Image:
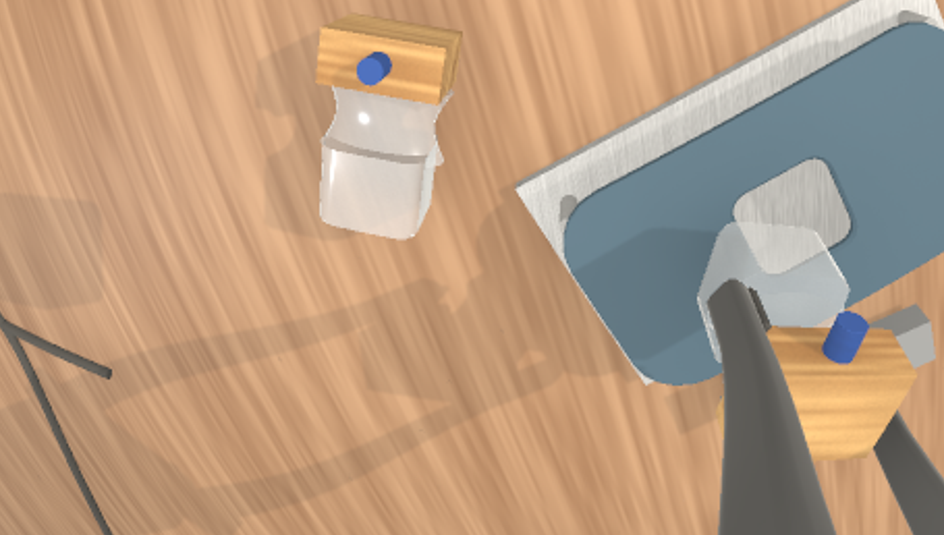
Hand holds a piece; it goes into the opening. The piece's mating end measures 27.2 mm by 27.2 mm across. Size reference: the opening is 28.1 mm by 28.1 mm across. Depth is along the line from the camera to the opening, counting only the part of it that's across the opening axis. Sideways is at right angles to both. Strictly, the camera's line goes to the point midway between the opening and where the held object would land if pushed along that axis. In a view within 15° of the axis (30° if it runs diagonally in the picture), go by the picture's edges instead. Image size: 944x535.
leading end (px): (757, 267)
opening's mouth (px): (796, 221)
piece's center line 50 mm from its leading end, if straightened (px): (815, 390)
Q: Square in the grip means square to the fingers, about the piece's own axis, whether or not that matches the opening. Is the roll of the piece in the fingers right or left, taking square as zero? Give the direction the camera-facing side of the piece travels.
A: left
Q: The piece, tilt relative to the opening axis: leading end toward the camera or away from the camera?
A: toward
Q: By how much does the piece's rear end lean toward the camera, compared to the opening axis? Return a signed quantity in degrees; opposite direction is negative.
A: -9
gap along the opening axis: 12.2 mm
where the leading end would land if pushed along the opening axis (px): (746, 245)
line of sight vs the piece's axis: 41 degrees
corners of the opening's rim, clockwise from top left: (727, 205), (822, 152), (859, 236), (769, 285)
